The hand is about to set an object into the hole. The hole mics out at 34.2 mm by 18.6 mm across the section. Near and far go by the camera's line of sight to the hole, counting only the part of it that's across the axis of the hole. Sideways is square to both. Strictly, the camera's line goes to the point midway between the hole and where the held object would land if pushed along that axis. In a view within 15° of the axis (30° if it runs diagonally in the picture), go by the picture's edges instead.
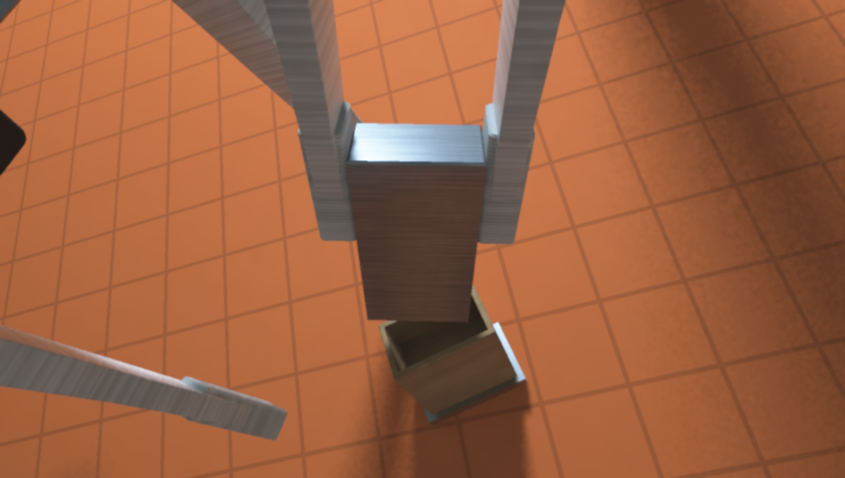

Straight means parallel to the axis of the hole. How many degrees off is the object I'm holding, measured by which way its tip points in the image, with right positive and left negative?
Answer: -20°
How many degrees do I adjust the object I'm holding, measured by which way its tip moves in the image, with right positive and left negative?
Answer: 20°
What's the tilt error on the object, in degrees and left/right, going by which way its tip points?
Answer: 20° left
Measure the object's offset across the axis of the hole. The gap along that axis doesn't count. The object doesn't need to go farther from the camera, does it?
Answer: No, it doesn't.
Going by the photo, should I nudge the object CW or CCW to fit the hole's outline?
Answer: Nudge it 19° CCW.
